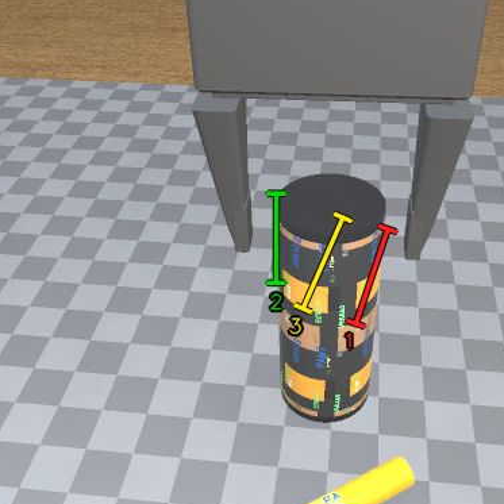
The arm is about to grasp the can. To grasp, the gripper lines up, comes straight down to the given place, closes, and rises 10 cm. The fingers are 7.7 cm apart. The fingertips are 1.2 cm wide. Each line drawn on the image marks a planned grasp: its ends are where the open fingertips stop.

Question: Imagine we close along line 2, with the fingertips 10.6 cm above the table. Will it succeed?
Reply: No
